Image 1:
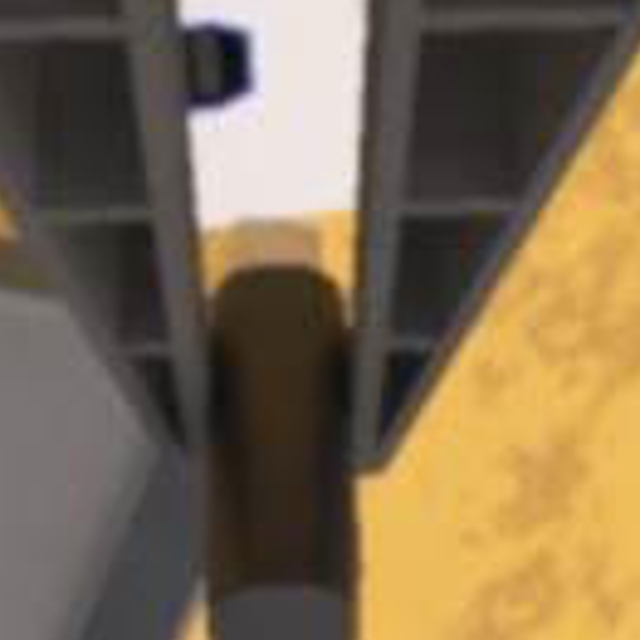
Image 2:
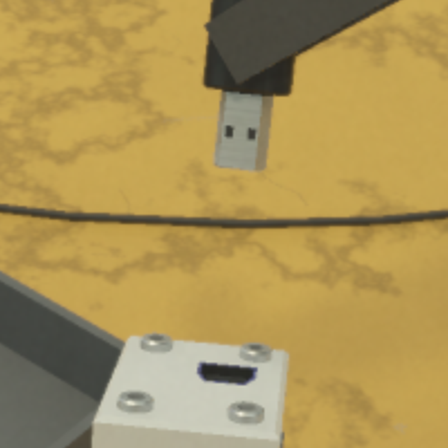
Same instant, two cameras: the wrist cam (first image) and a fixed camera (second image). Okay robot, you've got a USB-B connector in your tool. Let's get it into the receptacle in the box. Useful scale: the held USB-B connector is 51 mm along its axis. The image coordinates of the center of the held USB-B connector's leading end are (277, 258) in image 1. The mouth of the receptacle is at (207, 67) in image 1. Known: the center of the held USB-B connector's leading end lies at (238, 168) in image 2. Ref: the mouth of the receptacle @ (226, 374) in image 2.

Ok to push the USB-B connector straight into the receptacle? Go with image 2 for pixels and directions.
No. Tilt the USB-B connector's tail end 9° to the near side, pivoting on its tip. Roll it 3° counterclockwise, as seen from its tail end. Shift the USB-B connector 1 mm right and 1 mm to the far side. Then slide it straight in.
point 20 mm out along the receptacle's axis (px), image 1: (239, 168)
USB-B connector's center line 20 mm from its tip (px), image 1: (279, 392)
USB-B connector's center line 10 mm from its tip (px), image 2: (245, 104)
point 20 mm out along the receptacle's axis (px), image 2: (236, 255)
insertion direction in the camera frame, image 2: [-0.08, 0.97, 0.21]
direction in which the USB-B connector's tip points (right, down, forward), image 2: [-0.11, 0.99, 0.06]
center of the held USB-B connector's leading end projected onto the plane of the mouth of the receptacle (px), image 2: (221, 375)
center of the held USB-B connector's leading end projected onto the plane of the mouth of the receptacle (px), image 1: (218, 72)
